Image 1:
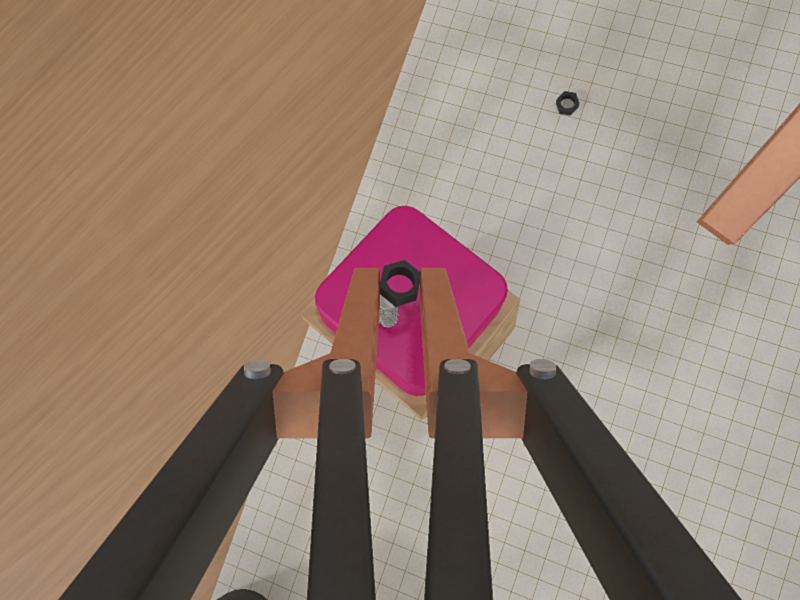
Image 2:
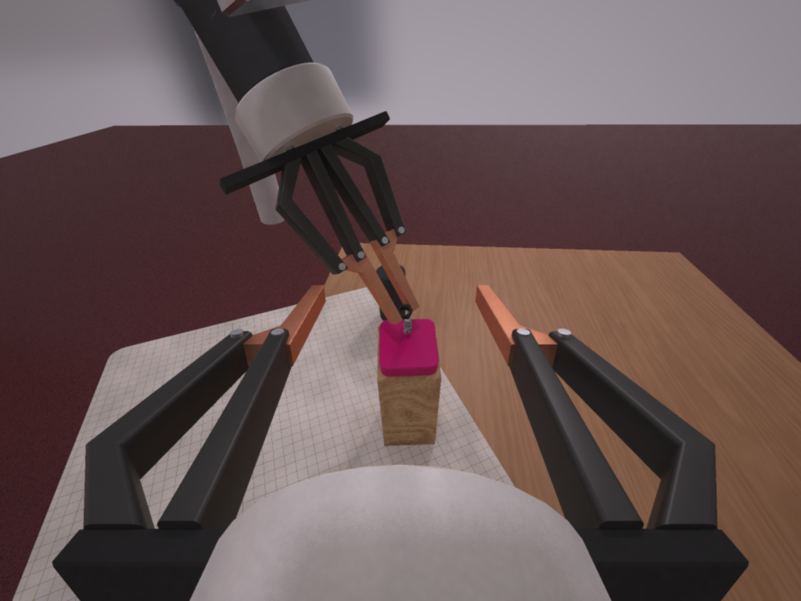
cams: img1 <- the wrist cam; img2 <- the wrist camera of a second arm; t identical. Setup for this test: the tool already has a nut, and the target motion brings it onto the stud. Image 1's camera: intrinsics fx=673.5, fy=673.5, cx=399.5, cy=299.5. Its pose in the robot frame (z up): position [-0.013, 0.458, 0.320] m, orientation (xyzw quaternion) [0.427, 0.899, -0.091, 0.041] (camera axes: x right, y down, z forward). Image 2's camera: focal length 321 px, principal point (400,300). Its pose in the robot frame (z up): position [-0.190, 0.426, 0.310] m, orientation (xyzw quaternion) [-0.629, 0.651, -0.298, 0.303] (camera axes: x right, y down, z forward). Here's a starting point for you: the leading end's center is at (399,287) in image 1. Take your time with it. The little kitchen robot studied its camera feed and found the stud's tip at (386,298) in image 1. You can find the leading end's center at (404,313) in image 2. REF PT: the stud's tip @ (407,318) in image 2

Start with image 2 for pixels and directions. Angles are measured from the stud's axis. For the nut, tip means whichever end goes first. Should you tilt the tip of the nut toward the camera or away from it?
toward

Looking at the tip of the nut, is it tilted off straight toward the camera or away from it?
Away

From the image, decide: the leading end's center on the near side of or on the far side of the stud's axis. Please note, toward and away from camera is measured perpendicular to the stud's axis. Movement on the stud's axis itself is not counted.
near side

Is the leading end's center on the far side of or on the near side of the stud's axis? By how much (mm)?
near side, 2.3 mm
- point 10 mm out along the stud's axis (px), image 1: (386,286)
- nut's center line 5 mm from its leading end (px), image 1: (400,279)
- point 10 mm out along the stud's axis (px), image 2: (407,310)
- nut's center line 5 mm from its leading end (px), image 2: (404,310)
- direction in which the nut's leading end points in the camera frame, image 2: [0.01, 0.53, 0.85]
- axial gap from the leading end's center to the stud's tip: 9.2 mm
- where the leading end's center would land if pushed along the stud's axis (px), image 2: (404,320)
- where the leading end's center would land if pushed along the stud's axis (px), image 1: (399,298)
